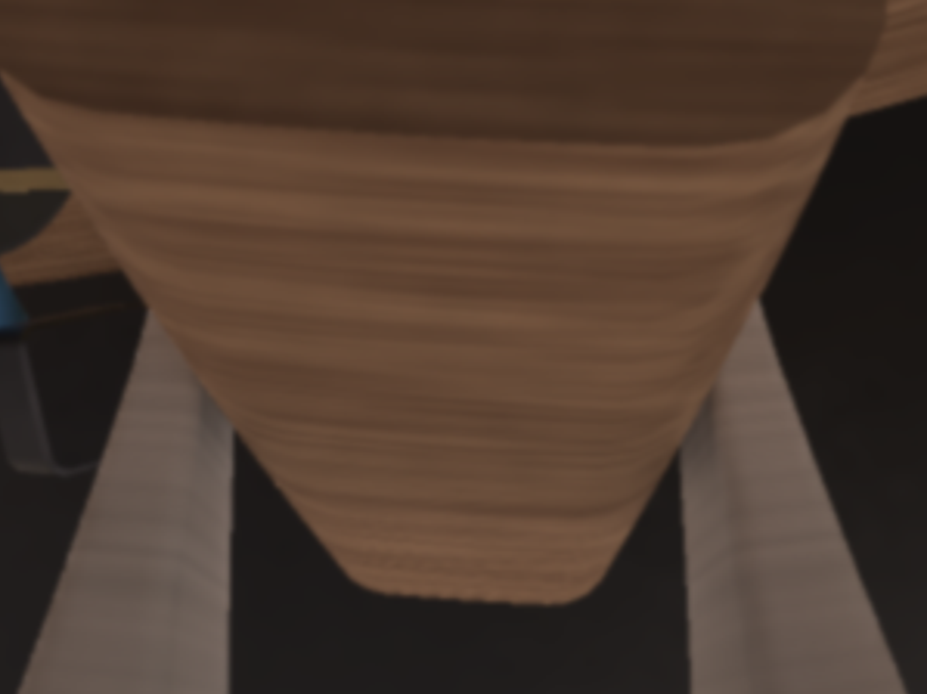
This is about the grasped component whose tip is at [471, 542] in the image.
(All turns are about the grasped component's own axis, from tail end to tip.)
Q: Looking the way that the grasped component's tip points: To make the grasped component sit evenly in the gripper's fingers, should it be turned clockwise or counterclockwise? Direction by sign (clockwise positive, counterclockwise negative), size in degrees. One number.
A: -5
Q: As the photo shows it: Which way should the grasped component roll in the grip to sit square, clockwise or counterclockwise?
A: counterclockwise
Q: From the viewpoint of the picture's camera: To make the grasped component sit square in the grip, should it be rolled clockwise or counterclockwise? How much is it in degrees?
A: counterclockwise, 5°
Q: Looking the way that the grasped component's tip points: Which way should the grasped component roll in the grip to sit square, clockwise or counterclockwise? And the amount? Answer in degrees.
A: counterclockwise, 5°
